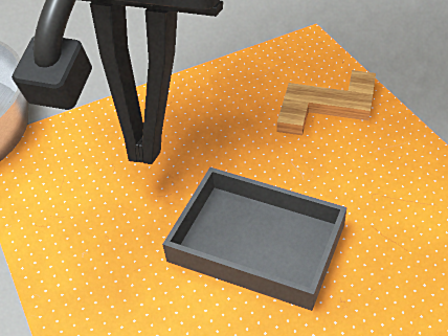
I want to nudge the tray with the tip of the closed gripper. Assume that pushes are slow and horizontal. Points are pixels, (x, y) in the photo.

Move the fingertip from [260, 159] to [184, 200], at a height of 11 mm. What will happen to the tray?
It slides, and turns counterclockwise by about 30° (seen from above).
